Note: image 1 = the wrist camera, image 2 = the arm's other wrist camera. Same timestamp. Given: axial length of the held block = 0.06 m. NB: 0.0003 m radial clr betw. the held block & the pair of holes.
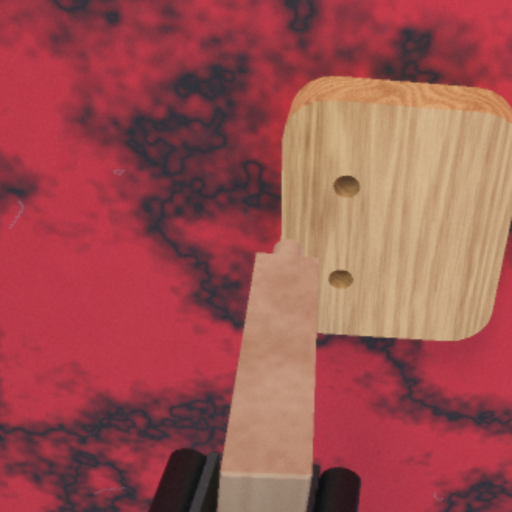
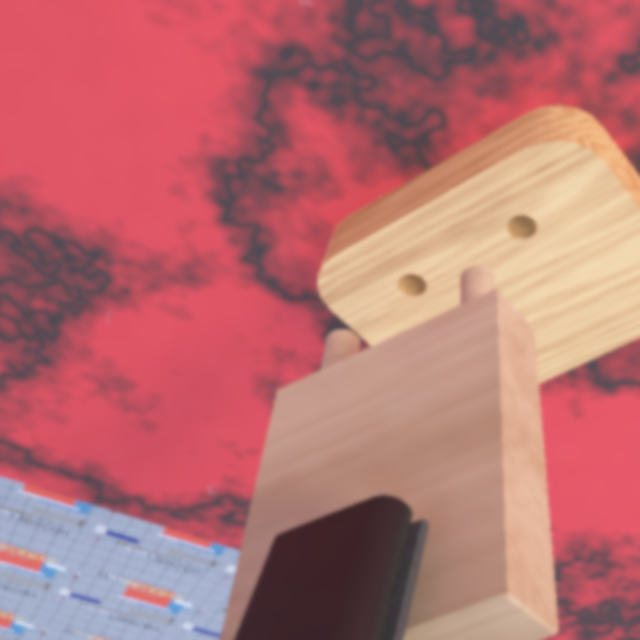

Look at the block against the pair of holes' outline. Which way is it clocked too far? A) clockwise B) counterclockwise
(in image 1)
A
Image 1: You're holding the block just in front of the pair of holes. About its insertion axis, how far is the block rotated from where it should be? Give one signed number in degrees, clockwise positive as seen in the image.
+4°
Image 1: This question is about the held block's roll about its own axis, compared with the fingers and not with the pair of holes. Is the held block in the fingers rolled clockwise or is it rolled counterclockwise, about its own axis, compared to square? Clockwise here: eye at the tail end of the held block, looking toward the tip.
Clockwise
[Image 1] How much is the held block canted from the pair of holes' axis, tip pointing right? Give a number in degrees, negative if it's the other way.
-4
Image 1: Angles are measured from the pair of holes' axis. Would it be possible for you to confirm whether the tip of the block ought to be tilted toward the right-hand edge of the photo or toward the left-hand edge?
It ought to be tilted toward the right-hand edge.
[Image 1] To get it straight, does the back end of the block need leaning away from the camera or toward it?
Away from the camera
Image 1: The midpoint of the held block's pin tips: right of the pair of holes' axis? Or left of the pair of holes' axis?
Left
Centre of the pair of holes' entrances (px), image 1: (343, 234)
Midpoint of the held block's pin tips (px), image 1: (281, 302)
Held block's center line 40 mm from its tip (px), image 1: (266, 457)
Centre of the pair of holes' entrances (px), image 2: (465, 256)
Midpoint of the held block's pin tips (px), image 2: (408, 307)
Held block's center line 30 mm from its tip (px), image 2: (396, 452)
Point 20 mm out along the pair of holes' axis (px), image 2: (456, 325)
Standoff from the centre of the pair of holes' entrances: 0.025 m
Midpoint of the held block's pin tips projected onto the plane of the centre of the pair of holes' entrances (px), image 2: (426, 222)
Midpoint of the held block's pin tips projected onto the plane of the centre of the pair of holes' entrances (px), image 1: (295, 235)
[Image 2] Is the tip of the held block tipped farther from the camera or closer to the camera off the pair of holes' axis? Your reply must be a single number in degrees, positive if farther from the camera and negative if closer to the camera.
-1
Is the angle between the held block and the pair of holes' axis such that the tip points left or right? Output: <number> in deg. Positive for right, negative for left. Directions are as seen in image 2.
-5
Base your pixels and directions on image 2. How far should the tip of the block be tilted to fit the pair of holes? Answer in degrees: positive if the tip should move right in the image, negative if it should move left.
+5°
